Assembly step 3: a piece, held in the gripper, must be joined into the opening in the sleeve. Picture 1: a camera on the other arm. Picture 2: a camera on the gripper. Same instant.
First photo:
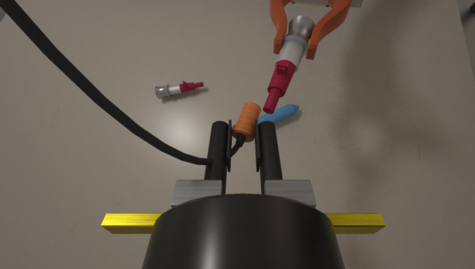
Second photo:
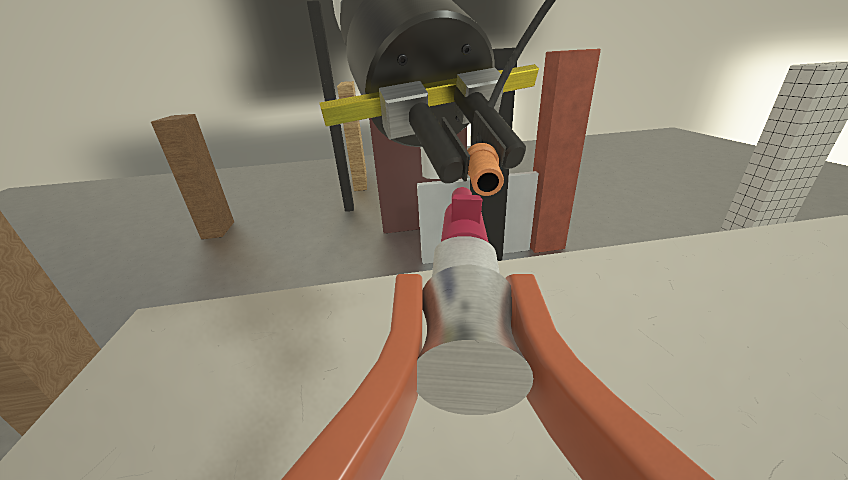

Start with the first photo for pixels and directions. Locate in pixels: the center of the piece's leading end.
[268, 111]

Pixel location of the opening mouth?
[252, 107]

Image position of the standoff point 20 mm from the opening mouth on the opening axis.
[260, 84]

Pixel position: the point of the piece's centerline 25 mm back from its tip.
[279, 83]

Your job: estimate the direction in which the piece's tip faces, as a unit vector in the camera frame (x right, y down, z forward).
[-0.38, 0.87, -0.32]

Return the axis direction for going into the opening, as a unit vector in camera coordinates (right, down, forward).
[-0.31, 0.87, -0.39]

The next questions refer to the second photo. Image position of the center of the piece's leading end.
[461, 196]

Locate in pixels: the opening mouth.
[488, 182]

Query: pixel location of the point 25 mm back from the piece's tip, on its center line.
[463, 227]

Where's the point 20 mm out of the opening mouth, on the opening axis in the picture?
[497, 208]

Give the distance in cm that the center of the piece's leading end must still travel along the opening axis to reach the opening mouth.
0.26 cm

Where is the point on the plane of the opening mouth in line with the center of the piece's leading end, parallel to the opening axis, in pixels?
[461, 193]

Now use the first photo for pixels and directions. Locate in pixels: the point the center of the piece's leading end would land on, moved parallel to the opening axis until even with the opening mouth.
[267, 114]

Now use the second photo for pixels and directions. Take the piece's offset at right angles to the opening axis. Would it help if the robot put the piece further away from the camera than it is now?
No

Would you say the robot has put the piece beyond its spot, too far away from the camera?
Yes

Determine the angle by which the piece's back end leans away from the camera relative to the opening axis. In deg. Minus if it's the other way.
-5

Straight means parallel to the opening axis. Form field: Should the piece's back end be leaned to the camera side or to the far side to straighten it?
The back end should be leaned 5° to the far side.

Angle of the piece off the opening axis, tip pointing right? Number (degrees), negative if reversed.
3

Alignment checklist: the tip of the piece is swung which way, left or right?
right

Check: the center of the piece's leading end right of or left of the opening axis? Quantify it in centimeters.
1.12 cm left

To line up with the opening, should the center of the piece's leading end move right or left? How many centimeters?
1.12 cm right

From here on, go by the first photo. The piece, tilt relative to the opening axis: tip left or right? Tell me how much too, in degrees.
4° left

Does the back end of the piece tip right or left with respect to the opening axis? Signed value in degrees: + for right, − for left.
4
